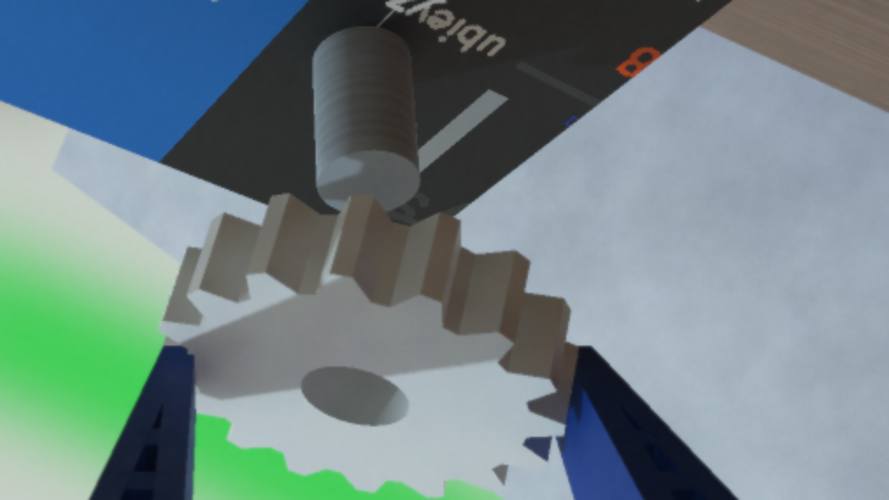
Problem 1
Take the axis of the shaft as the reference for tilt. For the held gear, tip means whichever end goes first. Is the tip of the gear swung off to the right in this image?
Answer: Yes.

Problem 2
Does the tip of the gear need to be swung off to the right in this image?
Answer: No.

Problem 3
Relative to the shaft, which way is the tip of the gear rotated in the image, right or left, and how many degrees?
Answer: Right, 15 degrees

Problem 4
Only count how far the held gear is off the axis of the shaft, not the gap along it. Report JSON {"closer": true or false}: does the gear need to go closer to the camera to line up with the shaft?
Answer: {"closer": true}

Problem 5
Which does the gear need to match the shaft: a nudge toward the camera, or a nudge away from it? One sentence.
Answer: It needs a nudge toward the camera.
